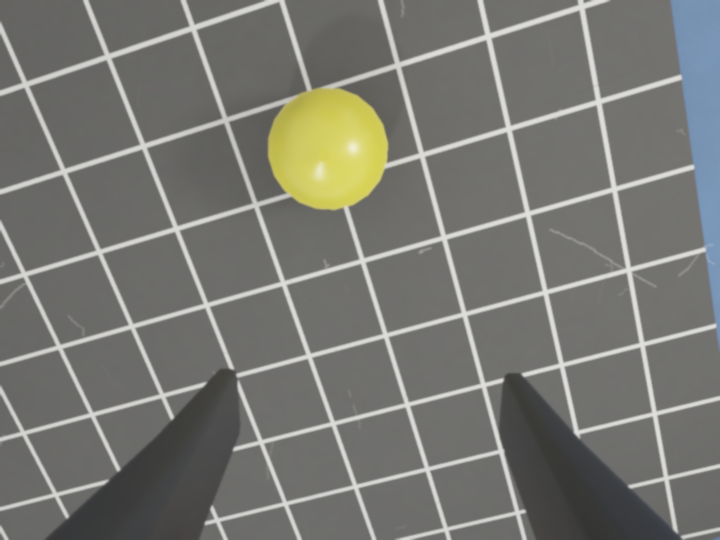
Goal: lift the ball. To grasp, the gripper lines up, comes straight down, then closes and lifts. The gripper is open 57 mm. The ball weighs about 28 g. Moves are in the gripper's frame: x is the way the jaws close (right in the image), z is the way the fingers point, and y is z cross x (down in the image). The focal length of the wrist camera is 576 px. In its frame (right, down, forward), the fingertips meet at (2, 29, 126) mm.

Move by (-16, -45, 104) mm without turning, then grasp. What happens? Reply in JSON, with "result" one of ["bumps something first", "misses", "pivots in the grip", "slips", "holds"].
{"result": "holds"}

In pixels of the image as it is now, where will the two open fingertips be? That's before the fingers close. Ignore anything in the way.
(252, 151) and (406, 152)
